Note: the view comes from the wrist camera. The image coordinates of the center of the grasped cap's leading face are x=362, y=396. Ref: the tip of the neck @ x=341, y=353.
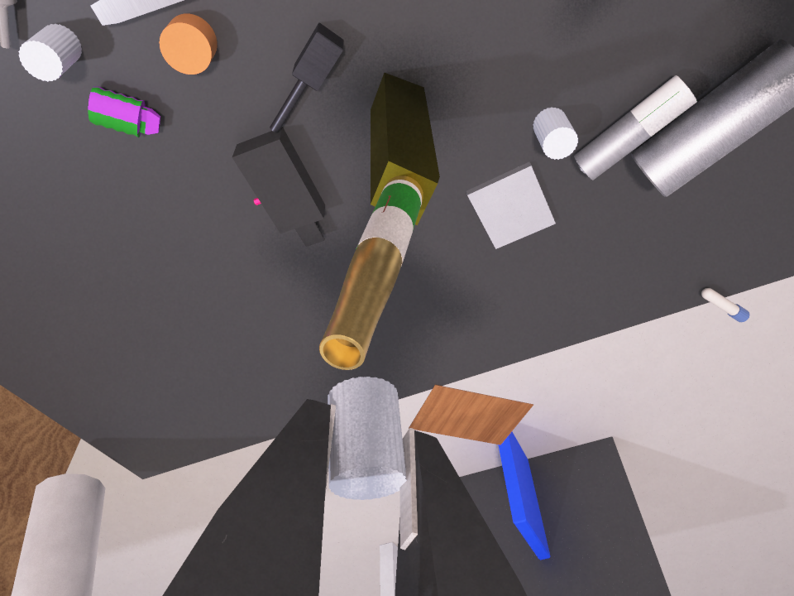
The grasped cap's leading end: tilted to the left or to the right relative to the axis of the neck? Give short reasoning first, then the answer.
Leading end at x=362, y=396
20 mm back along its center line: x=366, y=466
If it were straight, that would be at x=343, y=457
The difference has a component of 25.6 px to the right
At about 4.11 px/mm, that's 25.6 / 4.11 = 6.2 mm
Its back end leans asin(6.2 / 20) = 18° that way, so its leading end points to the left
Final answer: left
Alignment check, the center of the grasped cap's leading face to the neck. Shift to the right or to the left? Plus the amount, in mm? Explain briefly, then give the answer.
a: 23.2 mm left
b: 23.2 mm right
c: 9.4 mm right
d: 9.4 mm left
Leading end at x=362, y=396, neck at x=341, y=353
Gap along the axis ≈ 11.6 mm
Pushed straight on, it lands at x=372, y=366
Its miss has a component of 33.3 px to the right
Scale that way ≈ 3.53 px/mm
Offset = 33.3 / 3.53 = 9.4 mm
Final answer: d
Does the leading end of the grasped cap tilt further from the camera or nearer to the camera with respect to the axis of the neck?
nearer
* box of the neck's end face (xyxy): [319, 335, 364, 370]
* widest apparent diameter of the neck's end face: 47 px
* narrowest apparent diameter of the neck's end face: 33 px
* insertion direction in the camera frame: [0.19, -0.60, 0.78]
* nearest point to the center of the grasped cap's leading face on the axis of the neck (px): x=330, y=382
